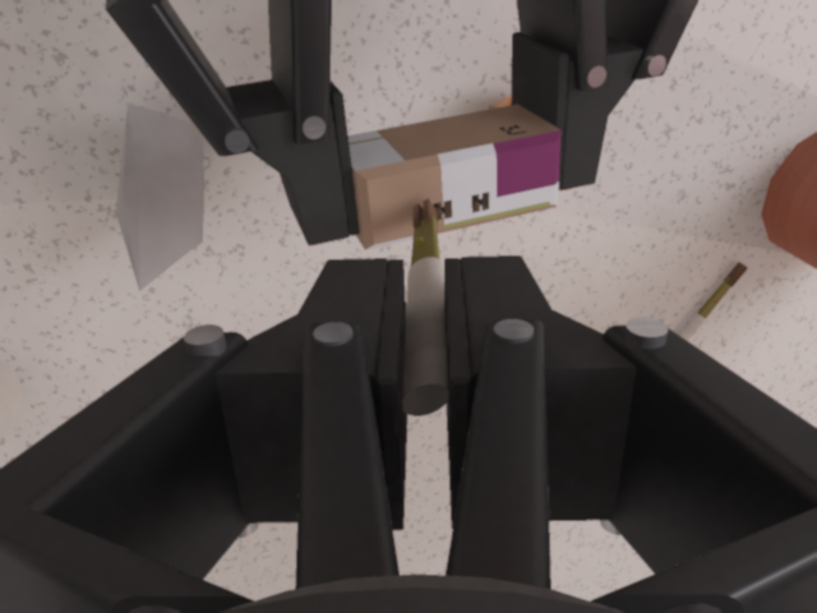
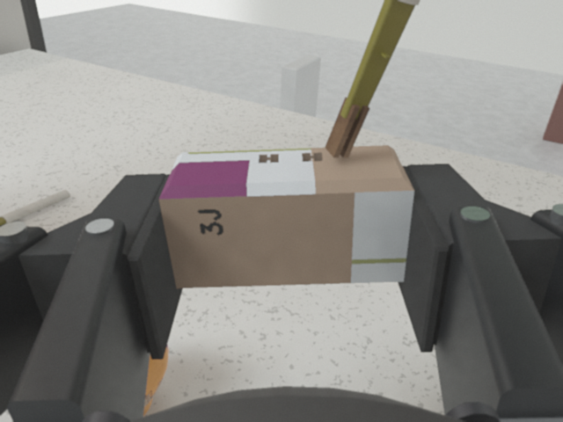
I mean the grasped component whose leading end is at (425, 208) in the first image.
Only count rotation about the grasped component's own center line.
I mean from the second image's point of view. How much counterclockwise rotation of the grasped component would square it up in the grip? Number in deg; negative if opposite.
-29
